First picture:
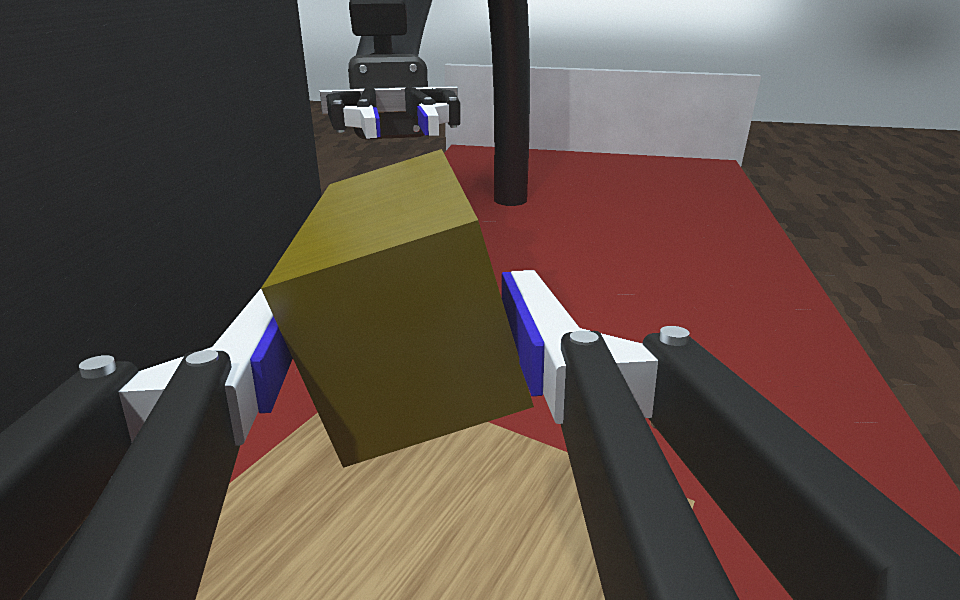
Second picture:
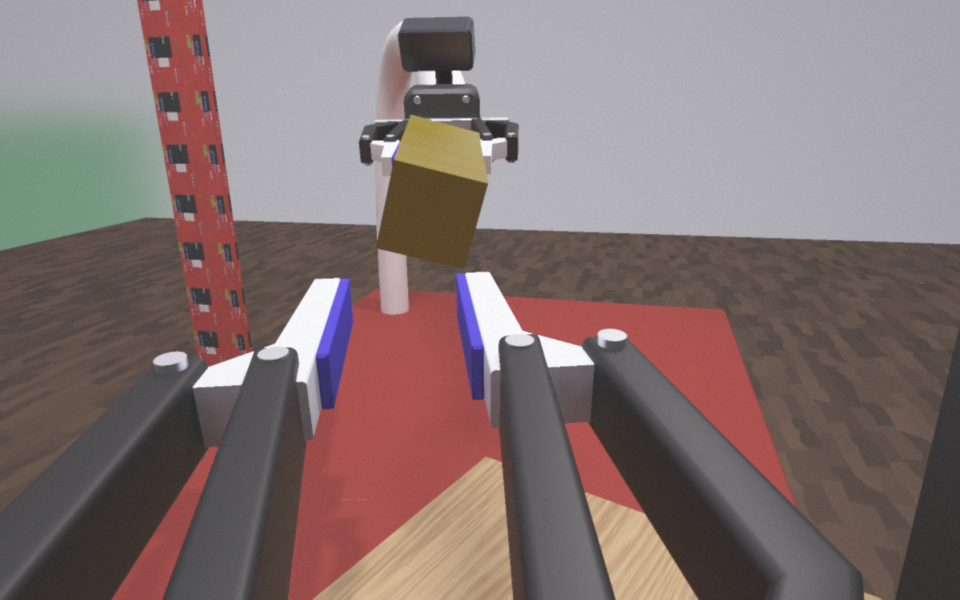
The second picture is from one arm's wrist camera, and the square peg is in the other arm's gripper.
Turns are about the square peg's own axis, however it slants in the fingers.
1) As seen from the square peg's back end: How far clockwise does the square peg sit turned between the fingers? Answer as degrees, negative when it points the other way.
-16
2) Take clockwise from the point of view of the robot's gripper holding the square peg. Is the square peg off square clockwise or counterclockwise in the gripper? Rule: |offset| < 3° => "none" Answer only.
Counterclockwise
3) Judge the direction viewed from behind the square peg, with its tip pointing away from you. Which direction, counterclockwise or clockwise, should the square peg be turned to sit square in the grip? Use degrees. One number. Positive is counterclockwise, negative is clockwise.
-16
